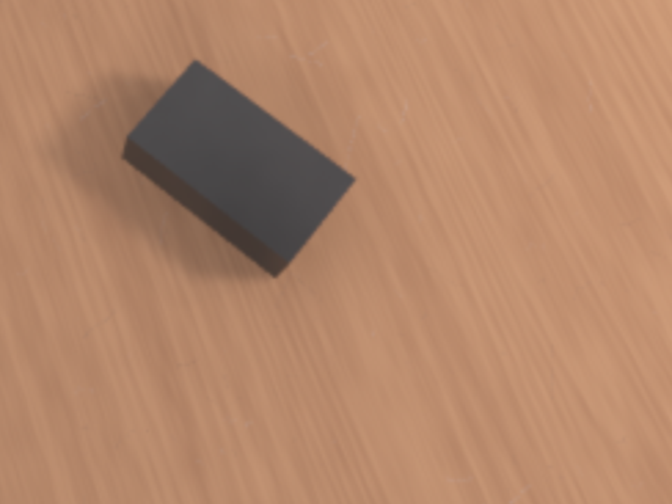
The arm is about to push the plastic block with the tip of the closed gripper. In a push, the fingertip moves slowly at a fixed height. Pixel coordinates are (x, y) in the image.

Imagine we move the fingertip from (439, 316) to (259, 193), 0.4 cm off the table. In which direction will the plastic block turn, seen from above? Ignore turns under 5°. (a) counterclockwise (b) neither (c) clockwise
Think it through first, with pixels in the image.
In the image, it goes mostly left.
The center of mass is at (235, 167). Projected to the push's height, it's at (231, 174).
The push's line passes through the center of mass.
Pushing left, through the center of mass, slides it with almost no turn.
Answer: b
